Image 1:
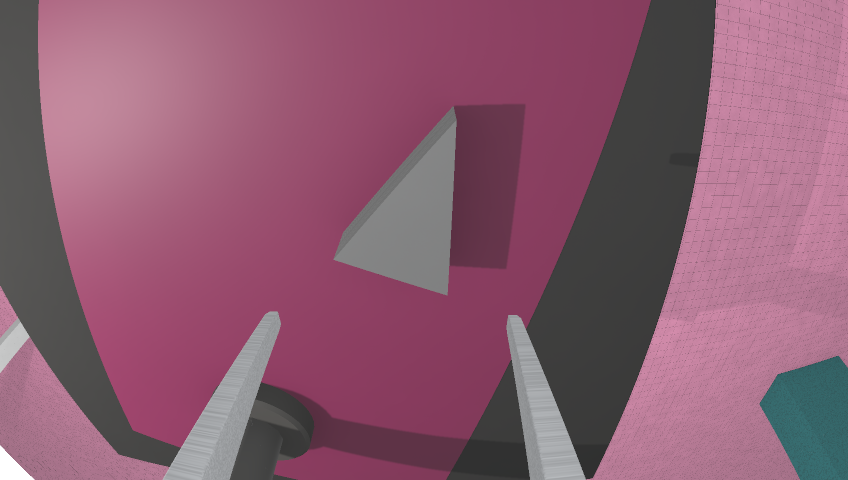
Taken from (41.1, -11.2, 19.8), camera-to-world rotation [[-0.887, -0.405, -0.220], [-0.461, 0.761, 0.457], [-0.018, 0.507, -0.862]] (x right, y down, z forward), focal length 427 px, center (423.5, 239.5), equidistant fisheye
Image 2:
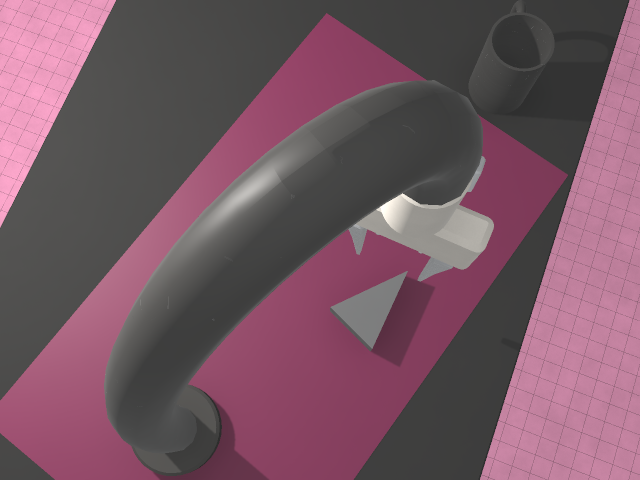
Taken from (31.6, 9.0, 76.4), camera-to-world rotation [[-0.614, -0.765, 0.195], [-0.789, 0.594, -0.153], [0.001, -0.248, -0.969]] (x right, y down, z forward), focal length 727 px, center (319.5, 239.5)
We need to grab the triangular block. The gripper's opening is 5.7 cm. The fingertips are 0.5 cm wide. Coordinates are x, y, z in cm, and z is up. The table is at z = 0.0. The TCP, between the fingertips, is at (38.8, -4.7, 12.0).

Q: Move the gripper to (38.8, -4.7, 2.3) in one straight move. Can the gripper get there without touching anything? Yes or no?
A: Yes

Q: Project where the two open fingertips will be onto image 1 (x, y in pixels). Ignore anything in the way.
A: (345, 174) and (474, 173)

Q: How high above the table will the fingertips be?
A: 2.3 cm

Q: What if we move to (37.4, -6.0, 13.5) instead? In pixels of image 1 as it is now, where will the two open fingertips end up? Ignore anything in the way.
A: (336, 349) and (599, 347)

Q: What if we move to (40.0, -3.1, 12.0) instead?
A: (228, 337) and (435, 346)
